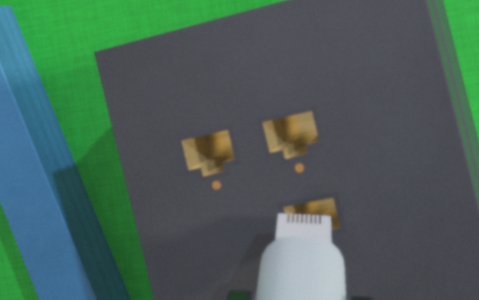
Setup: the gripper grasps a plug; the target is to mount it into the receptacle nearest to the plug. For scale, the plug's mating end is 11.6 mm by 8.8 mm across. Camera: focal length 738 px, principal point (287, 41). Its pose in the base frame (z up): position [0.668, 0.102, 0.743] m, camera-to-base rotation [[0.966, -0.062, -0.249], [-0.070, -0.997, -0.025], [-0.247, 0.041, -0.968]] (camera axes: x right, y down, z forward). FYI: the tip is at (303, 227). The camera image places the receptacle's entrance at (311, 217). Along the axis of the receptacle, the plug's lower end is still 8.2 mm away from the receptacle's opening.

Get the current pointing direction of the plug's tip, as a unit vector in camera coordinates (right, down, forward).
[0.04, -0.28, 0.96]
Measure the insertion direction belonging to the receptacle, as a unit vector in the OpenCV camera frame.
[0.25, -0.04, 0.97]
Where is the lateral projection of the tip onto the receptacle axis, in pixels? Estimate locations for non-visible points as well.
(304, 227)
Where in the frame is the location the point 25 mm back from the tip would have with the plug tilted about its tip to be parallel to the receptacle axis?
(274, 264)
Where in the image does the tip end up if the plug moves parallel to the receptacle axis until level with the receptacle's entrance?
(311, 217)
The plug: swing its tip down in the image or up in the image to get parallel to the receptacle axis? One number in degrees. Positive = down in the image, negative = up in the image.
14
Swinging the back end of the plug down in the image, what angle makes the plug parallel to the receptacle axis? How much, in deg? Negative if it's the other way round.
-14
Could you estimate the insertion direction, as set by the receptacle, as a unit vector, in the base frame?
[0.00, 0.00, -1.00]
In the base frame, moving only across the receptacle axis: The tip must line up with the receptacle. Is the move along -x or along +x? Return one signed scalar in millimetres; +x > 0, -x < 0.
0
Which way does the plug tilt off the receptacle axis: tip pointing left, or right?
Left
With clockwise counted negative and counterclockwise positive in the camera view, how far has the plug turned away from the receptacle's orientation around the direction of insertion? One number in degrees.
-18°
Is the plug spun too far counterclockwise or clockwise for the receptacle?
Clockwise
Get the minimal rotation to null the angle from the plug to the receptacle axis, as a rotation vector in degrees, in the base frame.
[-15, -10, 0]
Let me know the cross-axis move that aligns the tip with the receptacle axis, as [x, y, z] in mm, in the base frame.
[0.0, 0.0, 0.0]
